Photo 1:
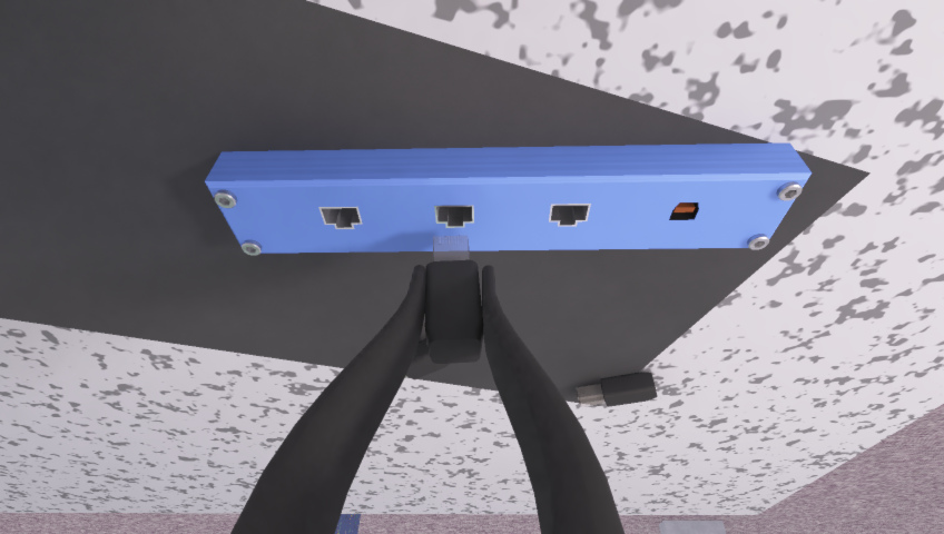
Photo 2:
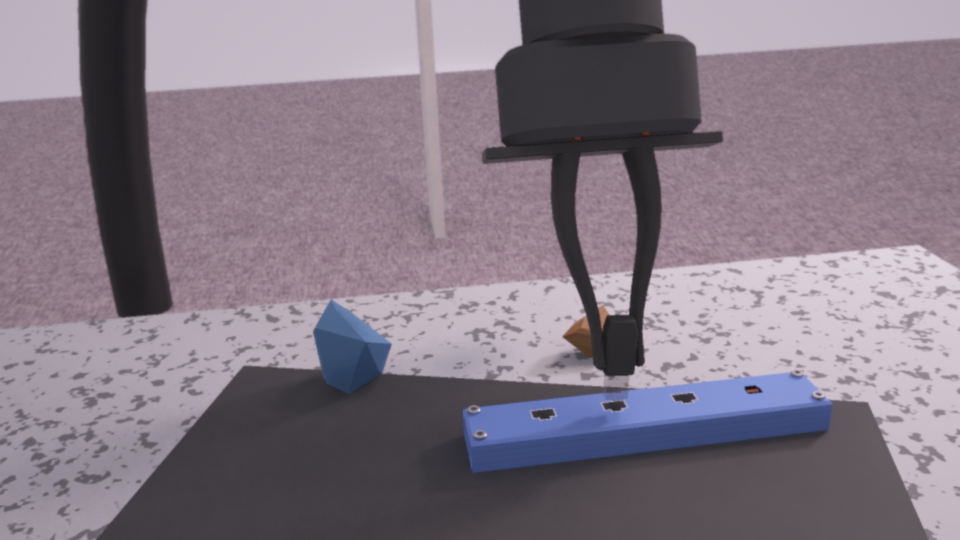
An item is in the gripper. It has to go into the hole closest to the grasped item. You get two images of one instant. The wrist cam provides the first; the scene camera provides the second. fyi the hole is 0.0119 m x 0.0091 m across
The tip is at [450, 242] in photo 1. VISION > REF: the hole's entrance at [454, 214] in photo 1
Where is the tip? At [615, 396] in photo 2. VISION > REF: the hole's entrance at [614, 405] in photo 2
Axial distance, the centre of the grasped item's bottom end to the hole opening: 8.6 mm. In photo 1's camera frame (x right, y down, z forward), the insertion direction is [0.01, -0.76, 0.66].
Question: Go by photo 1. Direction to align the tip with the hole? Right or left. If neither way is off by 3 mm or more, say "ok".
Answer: ok

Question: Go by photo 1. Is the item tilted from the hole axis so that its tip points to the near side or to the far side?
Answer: Far side

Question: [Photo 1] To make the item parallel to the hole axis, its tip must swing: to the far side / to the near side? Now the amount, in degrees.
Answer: 5° to the near side

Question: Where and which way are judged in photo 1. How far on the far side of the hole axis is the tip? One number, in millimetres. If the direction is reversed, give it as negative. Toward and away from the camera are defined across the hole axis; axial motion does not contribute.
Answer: 5.1

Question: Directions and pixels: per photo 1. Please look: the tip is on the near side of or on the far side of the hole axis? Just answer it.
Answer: Far side

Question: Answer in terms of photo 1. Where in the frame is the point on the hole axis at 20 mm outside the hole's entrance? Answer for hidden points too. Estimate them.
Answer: [452, 257]

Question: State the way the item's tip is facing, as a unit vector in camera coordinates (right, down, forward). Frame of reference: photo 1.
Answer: [-0.06, -0.70, 0.71]

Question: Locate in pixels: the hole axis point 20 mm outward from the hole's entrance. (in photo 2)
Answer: [615, 373]

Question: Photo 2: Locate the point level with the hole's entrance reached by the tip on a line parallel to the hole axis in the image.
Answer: [614, 410]

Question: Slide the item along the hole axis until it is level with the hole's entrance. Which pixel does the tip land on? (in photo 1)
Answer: [451, 225]

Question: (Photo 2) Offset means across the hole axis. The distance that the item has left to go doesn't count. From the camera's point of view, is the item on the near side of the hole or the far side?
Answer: The near side.
